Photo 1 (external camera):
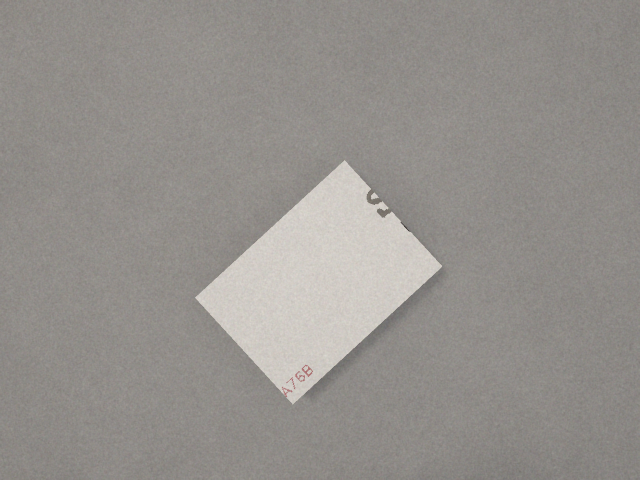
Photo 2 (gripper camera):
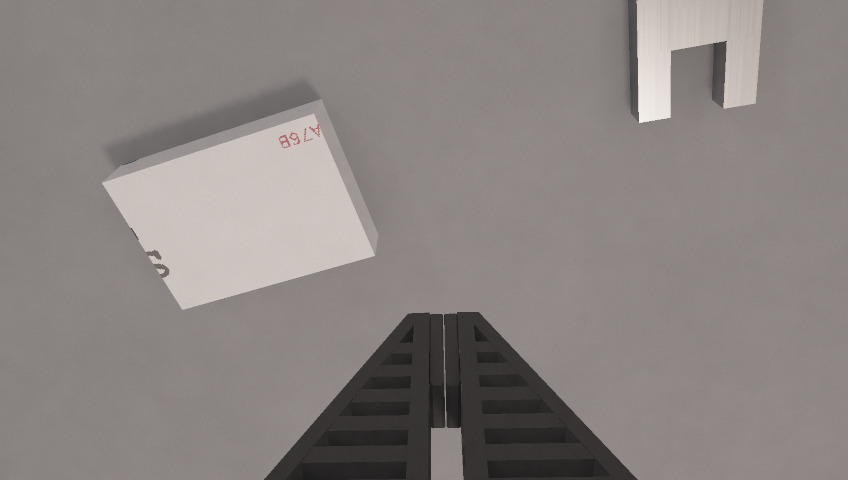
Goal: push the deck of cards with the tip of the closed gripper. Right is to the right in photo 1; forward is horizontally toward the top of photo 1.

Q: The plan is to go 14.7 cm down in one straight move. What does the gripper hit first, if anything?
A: The table
